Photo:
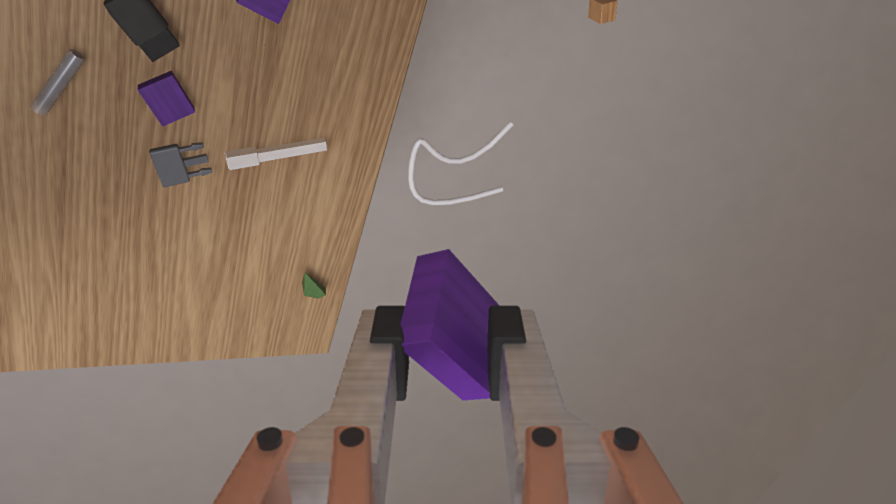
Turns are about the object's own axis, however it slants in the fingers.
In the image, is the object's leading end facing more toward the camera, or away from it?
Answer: Away
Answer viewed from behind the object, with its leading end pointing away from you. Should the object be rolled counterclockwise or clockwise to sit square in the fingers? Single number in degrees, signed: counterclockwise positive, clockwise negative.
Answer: -31
